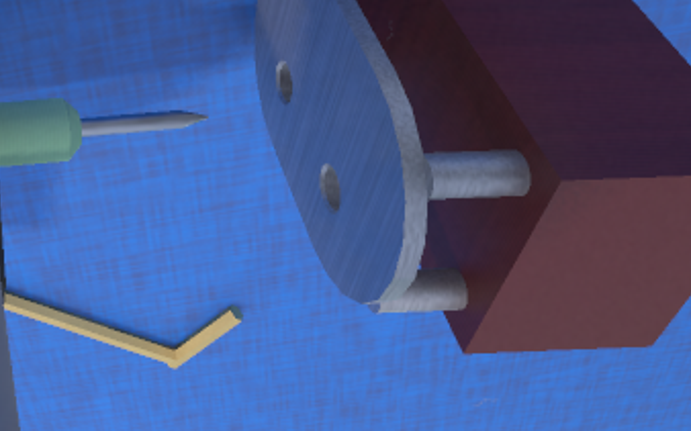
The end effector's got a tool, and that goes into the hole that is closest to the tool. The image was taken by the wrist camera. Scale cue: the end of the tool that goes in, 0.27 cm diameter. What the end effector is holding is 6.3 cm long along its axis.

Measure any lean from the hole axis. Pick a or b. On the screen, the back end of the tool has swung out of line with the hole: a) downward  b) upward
a

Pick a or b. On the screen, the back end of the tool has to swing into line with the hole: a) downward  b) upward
b
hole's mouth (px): (283,82)
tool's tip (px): (207,117)
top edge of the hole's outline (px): (281,63)
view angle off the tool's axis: 73°
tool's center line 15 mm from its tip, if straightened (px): (104,120)
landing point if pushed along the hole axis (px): (283,114)
